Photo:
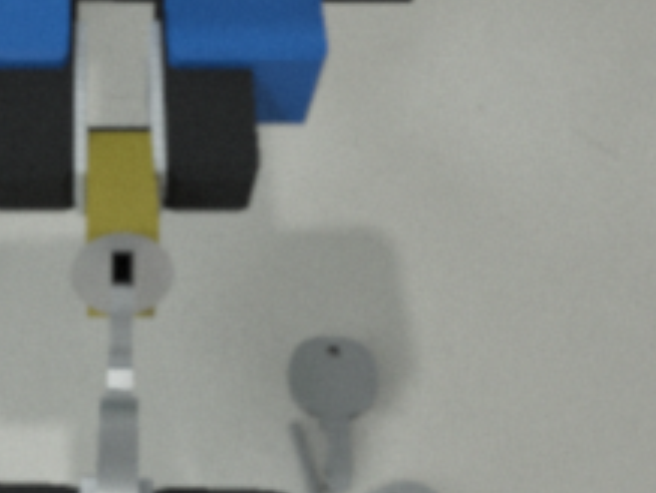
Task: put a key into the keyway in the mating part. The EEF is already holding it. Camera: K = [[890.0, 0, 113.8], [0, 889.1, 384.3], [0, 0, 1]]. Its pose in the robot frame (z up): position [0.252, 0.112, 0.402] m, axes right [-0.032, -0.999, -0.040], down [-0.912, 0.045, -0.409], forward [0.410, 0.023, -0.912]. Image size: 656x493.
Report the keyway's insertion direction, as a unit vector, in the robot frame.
[0.94, 0.00, -0.34]
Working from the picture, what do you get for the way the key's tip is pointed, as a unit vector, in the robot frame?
[0.95, -0.04, -0.30]
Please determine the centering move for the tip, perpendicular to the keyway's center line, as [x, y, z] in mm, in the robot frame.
[-0.5, 0.0, -1.3]
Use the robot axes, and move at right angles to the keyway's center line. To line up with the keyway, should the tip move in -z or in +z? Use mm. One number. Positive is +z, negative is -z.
-1.3
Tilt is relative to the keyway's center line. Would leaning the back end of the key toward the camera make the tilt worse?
No
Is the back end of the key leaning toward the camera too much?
No
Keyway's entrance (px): (122, 275)
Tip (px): (122, 291)
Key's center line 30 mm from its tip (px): (117, 482)
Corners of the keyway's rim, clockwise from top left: (111, 250), (134, 250), (132, 299), (110, 299)
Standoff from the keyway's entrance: 4.9 mm
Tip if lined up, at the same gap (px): (123, 299)
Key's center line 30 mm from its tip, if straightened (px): (128, 473)
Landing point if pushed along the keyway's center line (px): (121, 267)
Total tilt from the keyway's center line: 4°
